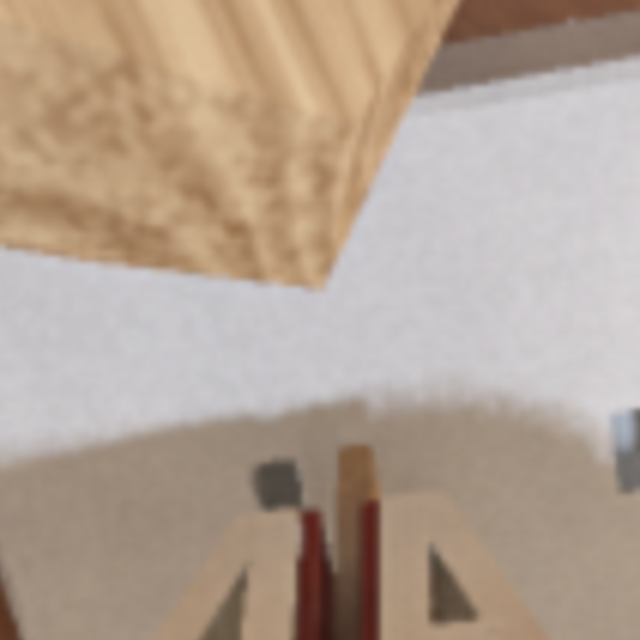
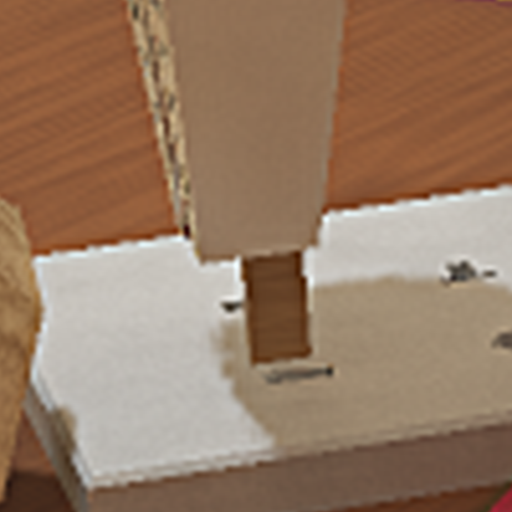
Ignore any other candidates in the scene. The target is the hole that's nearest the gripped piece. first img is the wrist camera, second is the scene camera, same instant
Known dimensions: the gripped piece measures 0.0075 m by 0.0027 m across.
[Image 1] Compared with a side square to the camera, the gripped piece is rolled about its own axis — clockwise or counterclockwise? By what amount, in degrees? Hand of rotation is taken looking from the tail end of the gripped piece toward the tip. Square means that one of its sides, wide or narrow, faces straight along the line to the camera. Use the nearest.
Counterclockwise, 8.5°
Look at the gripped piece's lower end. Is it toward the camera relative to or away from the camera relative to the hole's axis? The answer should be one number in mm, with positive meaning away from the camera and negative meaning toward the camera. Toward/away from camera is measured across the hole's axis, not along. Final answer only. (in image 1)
-1.9
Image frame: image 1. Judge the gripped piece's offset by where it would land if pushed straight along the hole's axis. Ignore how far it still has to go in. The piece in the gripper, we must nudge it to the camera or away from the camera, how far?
Away from the camera, 1.9 mm.
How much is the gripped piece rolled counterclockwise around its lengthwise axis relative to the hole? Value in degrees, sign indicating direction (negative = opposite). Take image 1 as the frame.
-0.8
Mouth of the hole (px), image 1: (283, 508)
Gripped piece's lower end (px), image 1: (361, 486)
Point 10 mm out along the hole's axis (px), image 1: (285, 586)
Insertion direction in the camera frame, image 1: [-0.04, -0.63, 0.77]
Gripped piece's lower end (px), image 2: (279, 357)
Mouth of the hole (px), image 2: (299, 374)
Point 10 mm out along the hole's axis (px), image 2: (293, 297)
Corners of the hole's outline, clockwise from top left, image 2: (263, 374), (329, 364), (336, 373), (270, 383)
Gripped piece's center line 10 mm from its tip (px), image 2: (274, 282)
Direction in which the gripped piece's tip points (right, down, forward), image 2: [0.08, 0.94, 0.33]
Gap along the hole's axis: 0.2 mm
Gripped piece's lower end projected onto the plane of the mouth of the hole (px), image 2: (280, 358)
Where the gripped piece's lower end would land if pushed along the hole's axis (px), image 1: (361, 484)
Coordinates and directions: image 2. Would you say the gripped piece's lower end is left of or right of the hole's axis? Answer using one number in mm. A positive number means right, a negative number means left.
-2.3
